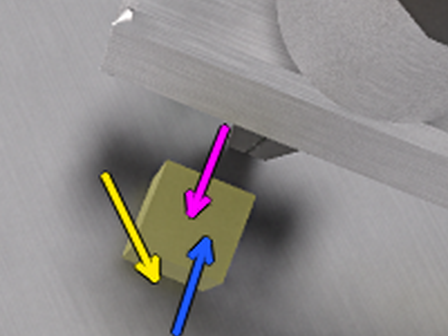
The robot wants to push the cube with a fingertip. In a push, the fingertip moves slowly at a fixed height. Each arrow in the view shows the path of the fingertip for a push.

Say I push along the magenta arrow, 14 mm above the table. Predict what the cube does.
It slides along with almost no turn.

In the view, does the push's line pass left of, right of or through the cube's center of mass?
Through it

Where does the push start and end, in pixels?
From (225, 128) to (191, 213)
